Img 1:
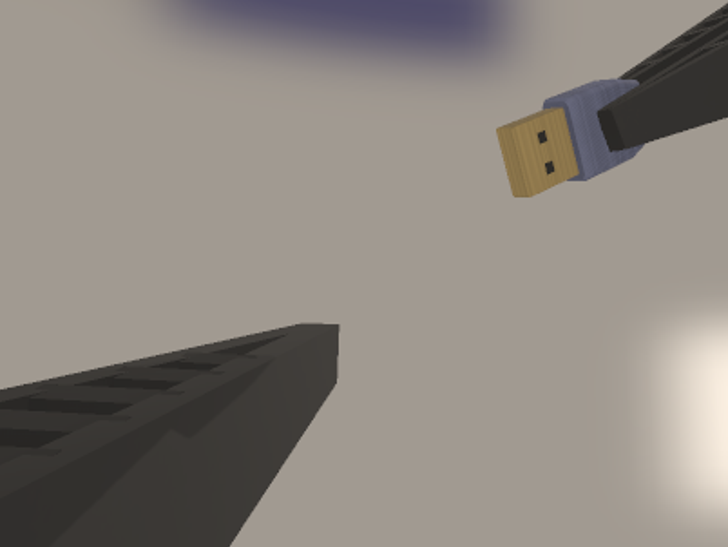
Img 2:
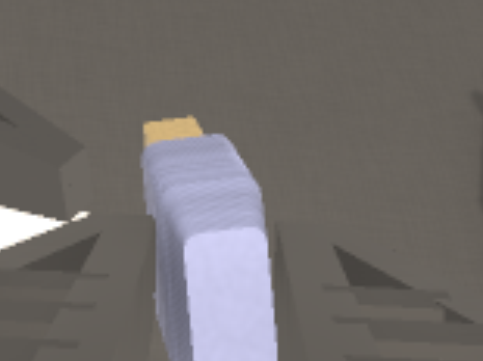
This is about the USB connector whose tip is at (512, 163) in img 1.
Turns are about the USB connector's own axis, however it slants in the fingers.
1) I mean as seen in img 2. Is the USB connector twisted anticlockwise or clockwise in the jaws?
anticlockwise

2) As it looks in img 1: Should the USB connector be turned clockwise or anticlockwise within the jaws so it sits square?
anticlockwise

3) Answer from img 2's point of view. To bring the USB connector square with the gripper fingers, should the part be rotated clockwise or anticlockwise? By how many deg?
clockwise, 7.5 degrees

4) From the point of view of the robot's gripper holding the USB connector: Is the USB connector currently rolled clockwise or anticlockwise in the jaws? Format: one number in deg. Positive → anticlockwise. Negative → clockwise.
7.5
